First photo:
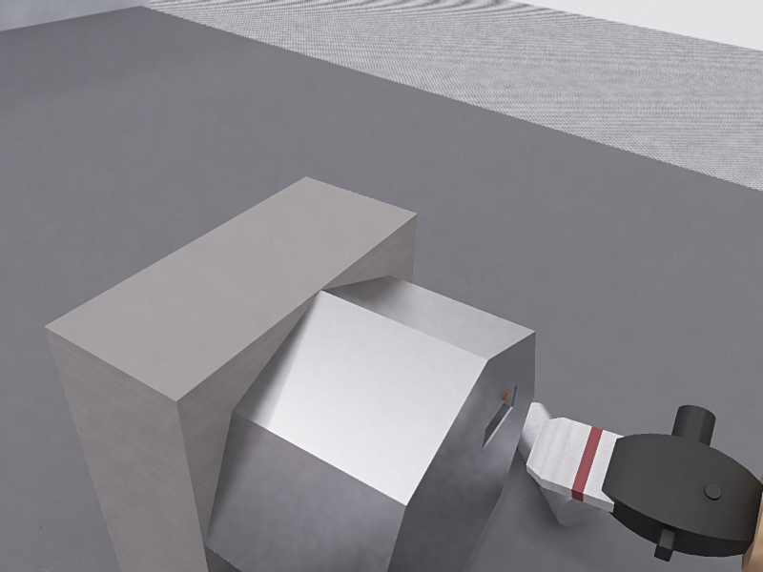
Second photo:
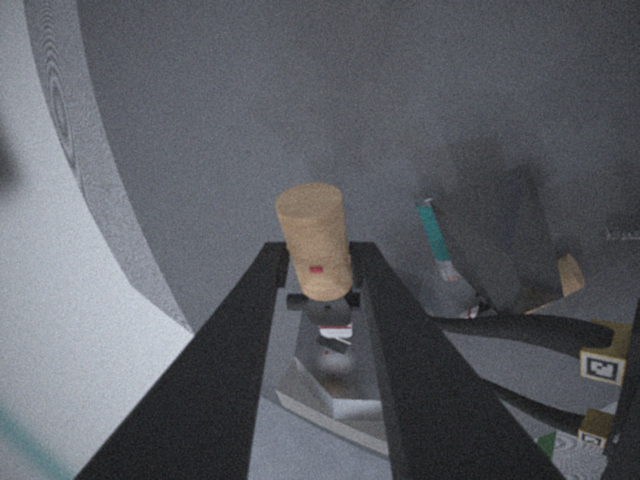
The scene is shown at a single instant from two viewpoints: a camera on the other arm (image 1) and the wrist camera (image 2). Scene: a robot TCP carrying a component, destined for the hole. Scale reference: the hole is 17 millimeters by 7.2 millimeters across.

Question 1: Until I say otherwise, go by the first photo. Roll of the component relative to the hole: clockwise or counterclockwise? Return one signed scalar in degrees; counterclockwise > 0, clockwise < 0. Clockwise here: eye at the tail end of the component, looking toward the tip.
+23
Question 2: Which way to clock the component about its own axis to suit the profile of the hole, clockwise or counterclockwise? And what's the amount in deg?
Clockwise, 23°
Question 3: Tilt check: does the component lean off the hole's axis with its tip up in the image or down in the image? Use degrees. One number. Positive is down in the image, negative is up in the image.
+6
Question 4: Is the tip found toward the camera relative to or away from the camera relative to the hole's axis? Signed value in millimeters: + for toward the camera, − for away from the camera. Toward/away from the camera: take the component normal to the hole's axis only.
+0.9
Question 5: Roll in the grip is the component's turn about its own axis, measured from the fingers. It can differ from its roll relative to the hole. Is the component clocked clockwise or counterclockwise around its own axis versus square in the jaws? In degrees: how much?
Clockwise, 5°
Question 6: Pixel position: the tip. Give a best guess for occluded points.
x=534, y=445
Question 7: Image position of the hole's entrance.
x=500, y=417
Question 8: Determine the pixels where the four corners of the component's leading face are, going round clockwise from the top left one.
x=542, y=420, x=542, y=428, x=527, y=471, x=526, y=464
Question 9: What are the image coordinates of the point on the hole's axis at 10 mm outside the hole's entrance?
x=540, y=435
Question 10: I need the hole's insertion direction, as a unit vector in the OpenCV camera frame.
[-0.84, -0.33, 0.42]
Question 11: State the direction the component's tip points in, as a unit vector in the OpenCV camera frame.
[-0.88, -0.23, 0.42]
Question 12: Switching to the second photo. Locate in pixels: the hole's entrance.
x=332, y=342
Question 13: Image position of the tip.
x=337, y=334
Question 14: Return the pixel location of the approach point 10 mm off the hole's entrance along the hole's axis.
x=332, y=333
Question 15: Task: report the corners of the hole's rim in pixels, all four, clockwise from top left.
x=322, y=331, x=349, y=343, x=343, y=354, x=315, y=341
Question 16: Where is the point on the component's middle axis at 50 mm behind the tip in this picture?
x=324, y=274
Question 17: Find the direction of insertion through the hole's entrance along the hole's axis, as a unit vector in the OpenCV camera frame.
[0.05, 0.74, 0.67]
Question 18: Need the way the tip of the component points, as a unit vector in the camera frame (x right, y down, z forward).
[0.15, 0.70, 0.70]
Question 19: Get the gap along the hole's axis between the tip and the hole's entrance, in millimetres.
9.8 mm
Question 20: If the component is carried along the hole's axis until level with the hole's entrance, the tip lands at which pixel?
x=337, y=343
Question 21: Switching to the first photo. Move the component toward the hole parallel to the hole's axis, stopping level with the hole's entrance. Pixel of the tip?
x=494, y=427
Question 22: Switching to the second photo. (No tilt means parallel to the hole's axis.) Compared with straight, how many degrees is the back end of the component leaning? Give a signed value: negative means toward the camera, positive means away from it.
-3°
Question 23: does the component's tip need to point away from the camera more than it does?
no
